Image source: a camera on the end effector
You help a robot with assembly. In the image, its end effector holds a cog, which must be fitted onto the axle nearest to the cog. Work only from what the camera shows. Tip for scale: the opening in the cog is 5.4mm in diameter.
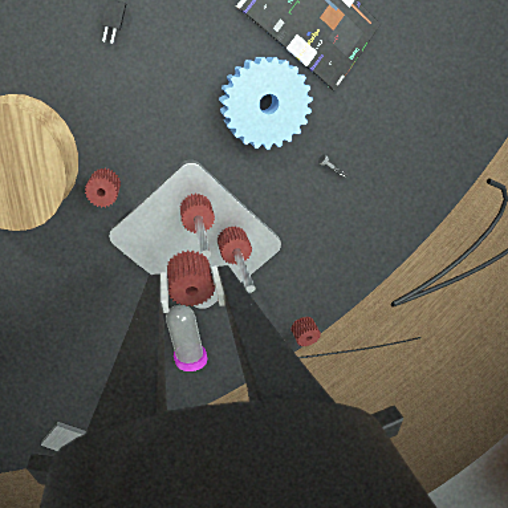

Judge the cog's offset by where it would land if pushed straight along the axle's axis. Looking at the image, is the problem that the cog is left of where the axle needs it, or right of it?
It's left of it.
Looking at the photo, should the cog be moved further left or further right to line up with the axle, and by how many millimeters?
Further right, 9.1 mm
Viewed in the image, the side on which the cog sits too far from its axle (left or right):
Left
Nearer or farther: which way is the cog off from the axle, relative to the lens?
Nearer
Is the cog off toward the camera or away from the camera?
toward the camera
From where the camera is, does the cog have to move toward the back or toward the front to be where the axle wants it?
back
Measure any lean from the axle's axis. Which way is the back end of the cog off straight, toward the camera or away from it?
Away from the camera, by 5°.
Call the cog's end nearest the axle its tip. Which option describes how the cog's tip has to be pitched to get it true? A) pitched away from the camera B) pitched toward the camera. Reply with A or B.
A
